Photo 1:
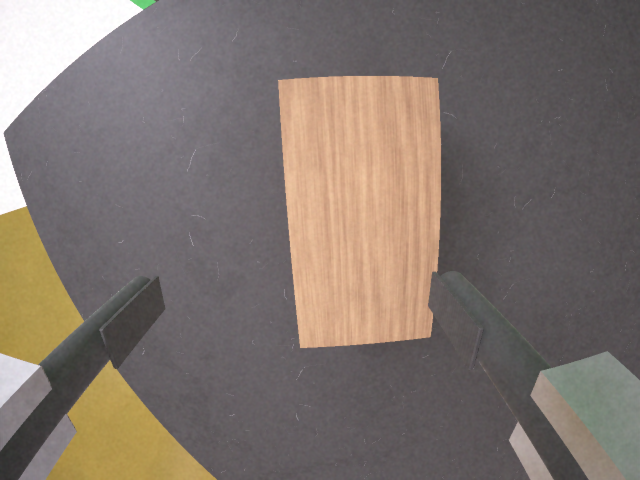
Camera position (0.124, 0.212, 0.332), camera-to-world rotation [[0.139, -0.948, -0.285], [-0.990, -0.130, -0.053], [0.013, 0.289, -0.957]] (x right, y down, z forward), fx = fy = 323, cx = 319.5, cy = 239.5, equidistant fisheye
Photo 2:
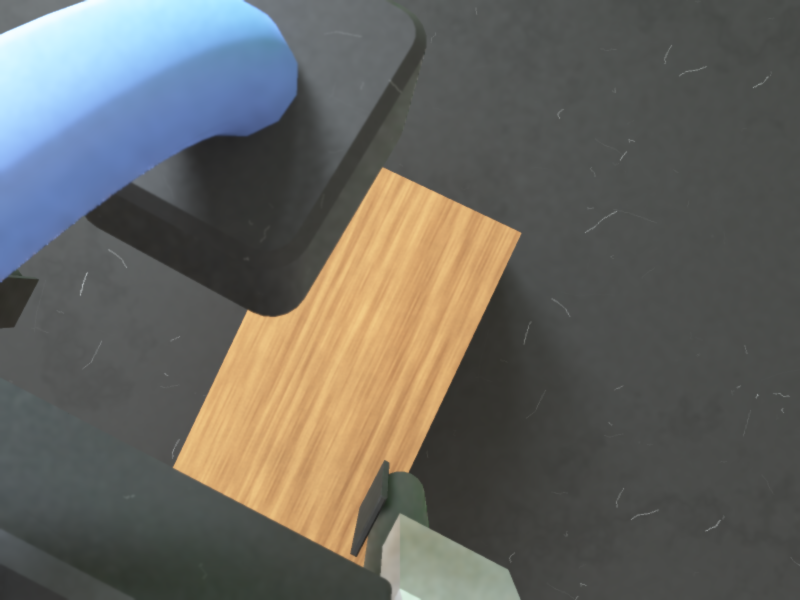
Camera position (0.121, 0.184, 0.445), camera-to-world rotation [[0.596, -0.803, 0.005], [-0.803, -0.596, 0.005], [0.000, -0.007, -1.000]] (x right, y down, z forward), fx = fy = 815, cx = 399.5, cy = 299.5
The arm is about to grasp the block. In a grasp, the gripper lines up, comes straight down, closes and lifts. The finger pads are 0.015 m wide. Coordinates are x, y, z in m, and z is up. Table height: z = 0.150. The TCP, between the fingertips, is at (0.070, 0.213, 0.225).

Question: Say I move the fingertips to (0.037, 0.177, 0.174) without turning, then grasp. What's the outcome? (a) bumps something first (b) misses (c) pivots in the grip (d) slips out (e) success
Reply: e

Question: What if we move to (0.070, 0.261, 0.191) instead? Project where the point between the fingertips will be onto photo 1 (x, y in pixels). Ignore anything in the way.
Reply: (198, 248)

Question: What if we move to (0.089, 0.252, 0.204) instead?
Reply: (210, 218)

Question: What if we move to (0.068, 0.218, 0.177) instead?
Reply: (288, 253)
